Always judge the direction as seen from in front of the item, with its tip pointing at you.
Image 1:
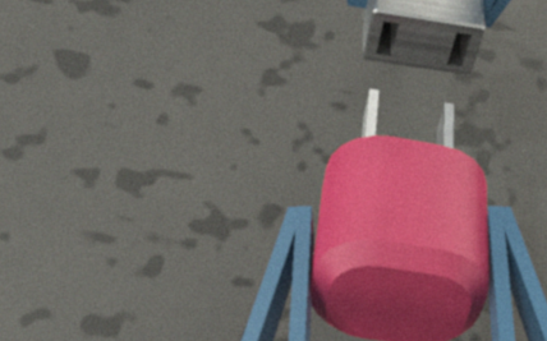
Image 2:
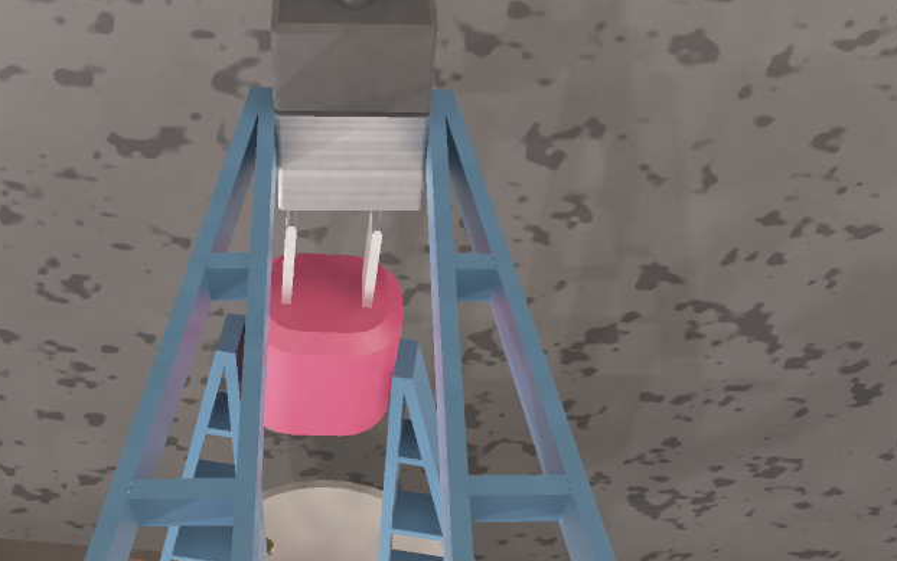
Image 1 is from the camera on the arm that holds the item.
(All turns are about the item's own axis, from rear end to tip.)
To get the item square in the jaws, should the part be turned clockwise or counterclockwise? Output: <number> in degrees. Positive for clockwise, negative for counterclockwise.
10
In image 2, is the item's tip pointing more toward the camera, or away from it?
Toward
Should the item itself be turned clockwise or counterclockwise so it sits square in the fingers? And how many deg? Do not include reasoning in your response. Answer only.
10° clockwise
